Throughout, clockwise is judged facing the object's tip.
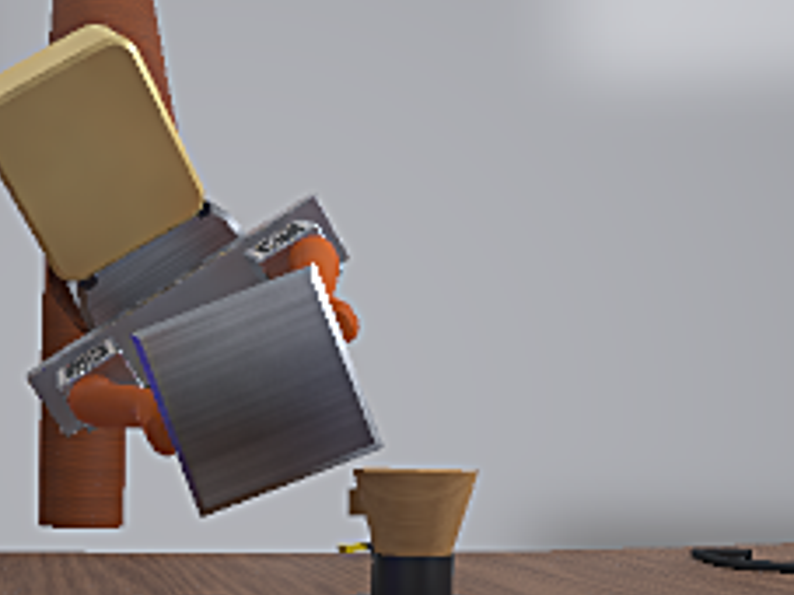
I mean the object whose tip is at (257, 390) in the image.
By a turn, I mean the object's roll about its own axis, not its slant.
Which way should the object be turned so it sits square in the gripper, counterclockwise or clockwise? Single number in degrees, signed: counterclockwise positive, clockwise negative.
12

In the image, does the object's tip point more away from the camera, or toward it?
toward
